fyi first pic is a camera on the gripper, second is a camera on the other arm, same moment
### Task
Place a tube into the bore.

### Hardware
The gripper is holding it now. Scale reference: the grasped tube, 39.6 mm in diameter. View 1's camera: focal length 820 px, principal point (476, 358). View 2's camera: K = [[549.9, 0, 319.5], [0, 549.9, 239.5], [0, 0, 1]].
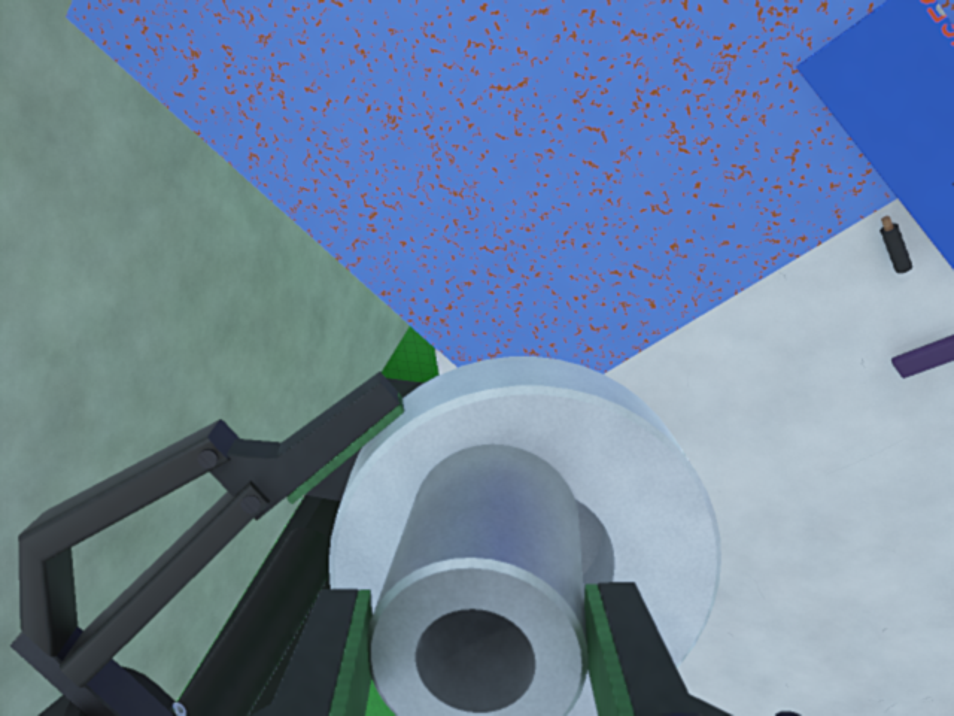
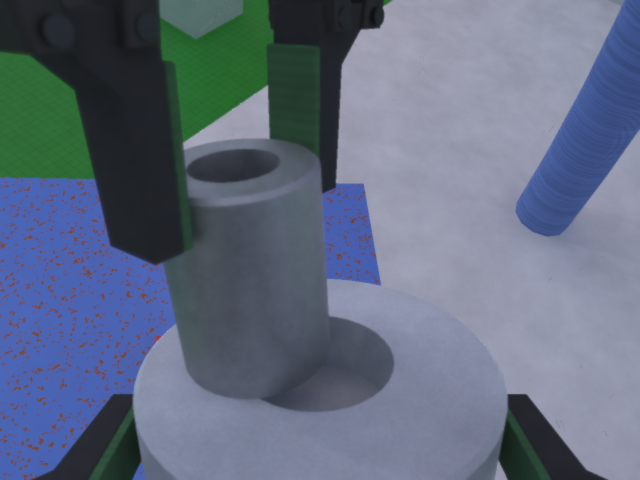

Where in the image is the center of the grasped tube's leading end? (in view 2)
(258, 345)
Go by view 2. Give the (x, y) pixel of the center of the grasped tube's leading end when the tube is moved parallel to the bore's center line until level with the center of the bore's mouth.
(258, 352)
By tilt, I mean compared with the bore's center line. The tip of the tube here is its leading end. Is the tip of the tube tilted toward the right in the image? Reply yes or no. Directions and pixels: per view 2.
yes
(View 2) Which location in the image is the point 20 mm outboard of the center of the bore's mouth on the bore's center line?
(314, 292)
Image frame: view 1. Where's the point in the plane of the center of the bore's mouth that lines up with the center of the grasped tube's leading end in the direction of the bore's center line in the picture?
(494, 517)
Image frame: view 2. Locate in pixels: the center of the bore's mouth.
(314, 357)
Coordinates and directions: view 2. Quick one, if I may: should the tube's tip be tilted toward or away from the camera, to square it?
Toward
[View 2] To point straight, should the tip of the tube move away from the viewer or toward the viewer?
toward
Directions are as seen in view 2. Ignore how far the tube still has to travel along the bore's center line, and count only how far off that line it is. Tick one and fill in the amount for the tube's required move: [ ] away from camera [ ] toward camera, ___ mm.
Toward camera, 3 mm
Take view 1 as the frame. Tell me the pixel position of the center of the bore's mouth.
(527, 567)
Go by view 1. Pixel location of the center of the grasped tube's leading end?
(495, 521)
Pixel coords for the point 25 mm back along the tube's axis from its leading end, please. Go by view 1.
(487, 578)
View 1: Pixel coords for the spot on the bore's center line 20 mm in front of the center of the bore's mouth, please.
(533, 614)
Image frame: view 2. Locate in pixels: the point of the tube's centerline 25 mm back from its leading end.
(247, 268)
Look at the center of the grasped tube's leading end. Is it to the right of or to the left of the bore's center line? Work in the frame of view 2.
Left
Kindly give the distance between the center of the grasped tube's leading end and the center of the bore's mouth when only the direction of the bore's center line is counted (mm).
2
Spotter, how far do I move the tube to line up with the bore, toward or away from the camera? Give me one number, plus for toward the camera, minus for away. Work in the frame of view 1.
-14 mm
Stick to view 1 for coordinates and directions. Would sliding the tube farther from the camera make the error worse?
No
